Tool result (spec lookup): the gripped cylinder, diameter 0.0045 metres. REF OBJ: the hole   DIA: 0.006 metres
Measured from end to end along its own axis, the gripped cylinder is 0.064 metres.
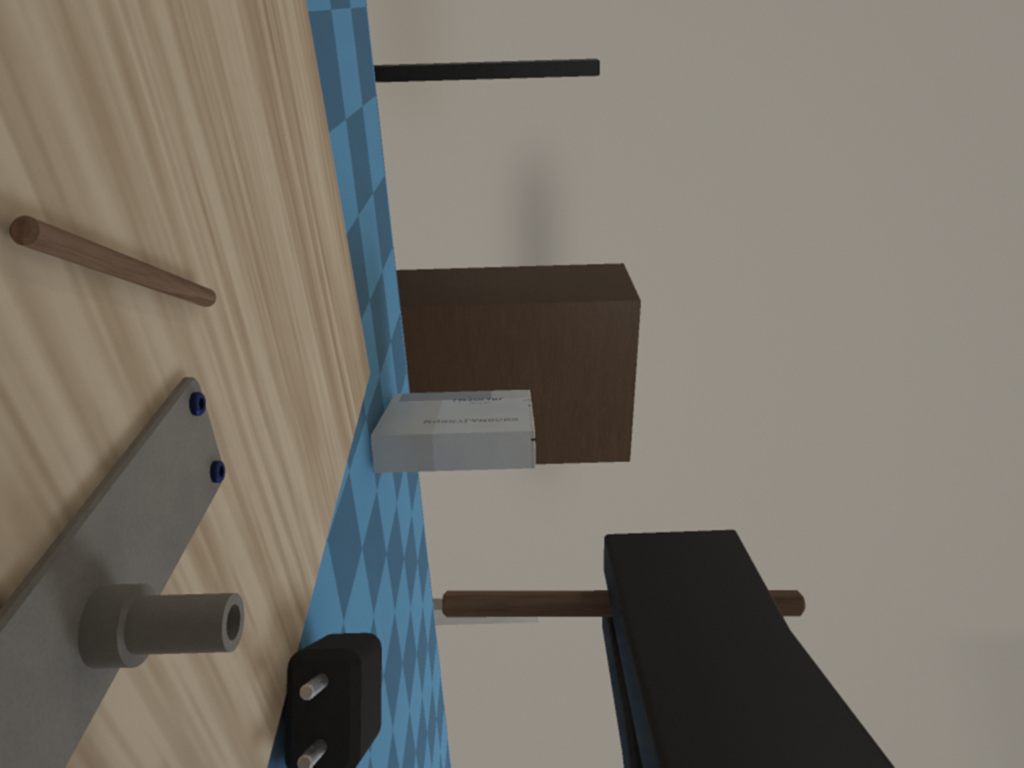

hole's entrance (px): (233, 622)
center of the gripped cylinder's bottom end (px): (442, 603)
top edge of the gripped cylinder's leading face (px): (443, 594)
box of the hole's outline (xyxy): [226, 603, 240, 640]
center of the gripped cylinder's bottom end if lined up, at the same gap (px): (441, 616)
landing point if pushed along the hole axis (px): (240, 609)
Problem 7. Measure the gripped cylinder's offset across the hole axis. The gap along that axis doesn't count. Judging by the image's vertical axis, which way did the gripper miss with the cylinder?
Up
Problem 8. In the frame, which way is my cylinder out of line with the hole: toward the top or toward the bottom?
top
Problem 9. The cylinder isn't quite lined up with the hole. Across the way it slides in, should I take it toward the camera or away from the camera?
toward
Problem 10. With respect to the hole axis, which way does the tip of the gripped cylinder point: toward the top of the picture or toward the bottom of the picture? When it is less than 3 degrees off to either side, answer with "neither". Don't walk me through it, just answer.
neither
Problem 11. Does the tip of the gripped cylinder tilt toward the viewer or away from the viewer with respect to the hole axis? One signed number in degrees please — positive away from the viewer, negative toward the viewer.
-1
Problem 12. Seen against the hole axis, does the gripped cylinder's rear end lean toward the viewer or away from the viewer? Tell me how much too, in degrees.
1 degree away
